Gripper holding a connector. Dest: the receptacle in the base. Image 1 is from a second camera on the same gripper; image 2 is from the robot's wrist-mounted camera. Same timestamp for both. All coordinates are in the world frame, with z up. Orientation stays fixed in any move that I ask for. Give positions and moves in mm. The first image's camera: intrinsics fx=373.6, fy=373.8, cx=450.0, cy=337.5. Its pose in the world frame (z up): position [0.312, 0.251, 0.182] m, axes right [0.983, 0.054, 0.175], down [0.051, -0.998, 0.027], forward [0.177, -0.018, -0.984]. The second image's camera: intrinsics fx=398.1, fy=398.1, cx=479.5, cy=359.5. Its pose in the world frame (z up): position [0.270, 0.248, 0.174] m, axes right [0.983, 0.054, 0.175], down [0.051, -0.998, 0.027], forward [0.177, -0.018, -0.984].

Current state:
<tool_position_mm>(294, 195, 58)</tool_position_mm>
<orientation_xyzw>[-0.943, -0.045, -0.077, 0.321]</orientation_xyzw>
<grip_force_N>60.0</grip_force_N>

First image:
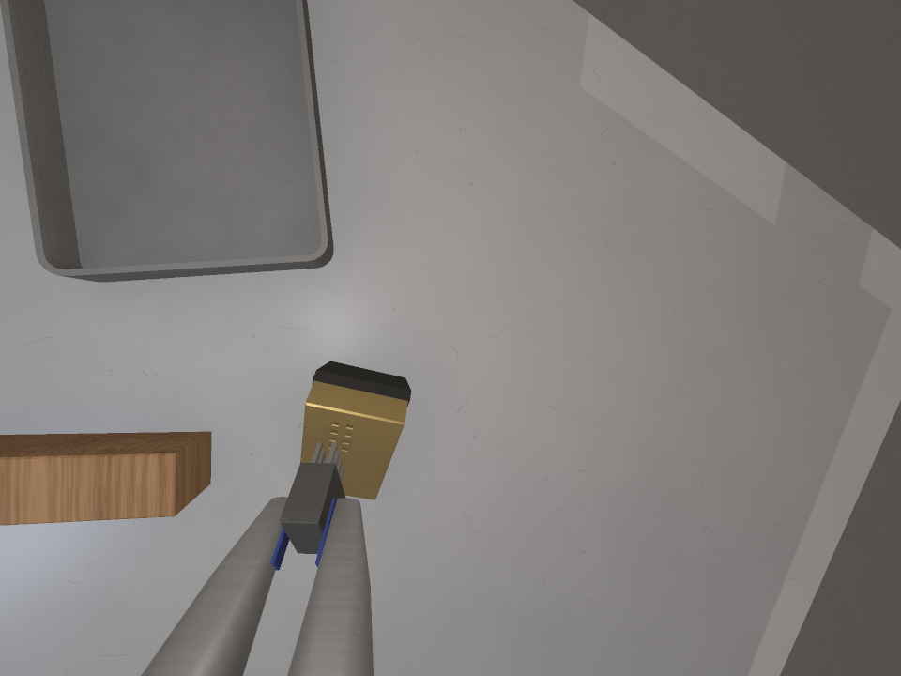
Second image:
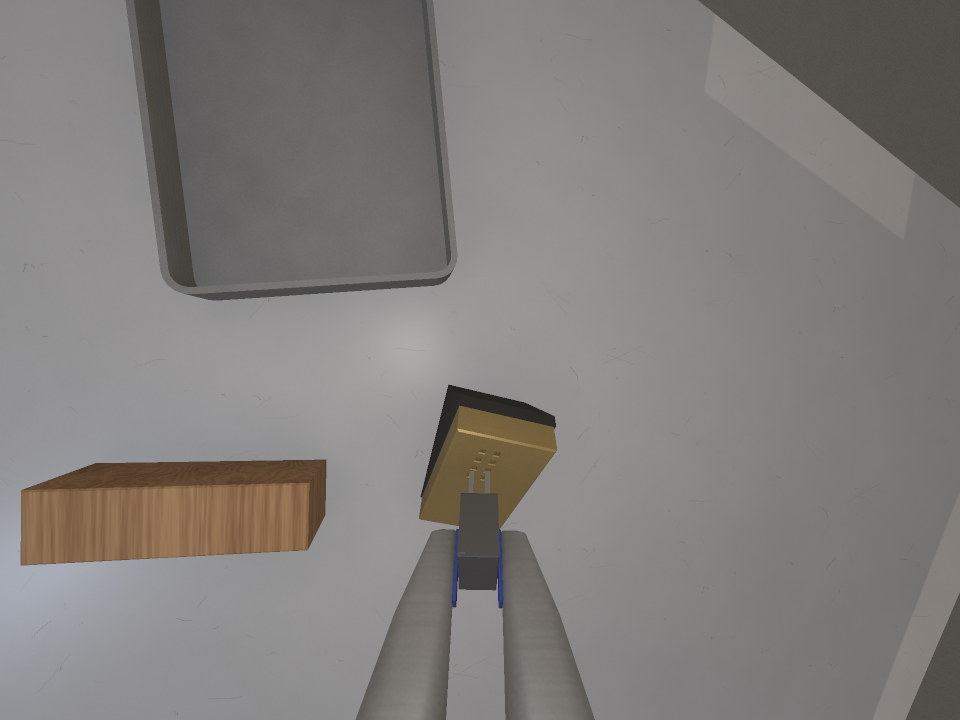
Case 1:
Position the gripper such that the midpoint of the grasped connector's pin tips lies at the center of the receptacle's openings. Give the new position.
(296, 200, 52)
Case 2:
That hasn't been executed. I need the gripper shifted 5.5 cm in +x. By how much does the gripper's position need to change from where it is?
(55, 0, 0)
